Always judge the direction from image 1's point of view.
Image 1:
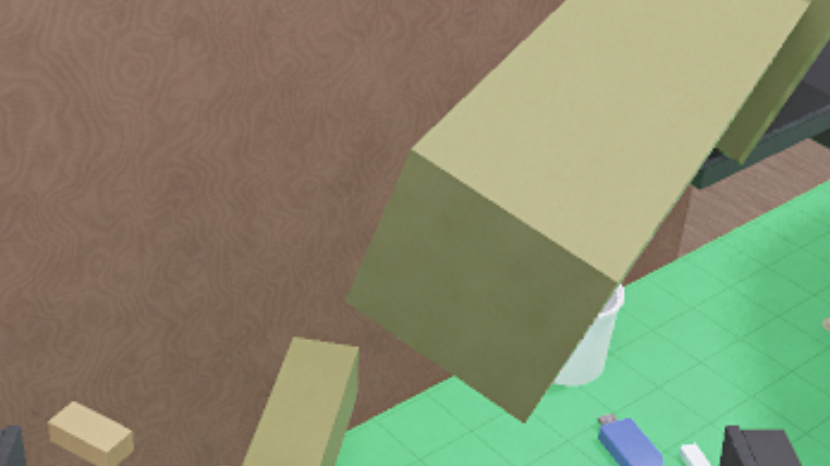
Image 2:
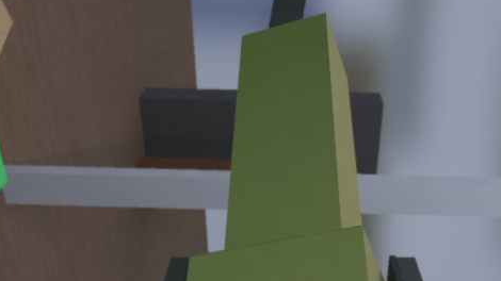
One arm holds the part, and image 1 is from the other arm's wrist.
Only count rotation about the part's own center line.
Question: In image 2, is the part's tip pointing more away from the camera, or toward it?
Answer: Away

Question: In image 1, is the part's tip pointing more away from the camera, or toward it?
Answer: Toward

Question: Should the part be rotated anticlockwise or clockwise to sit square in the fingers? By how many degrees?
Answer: 18.2 degrees anticlockwise
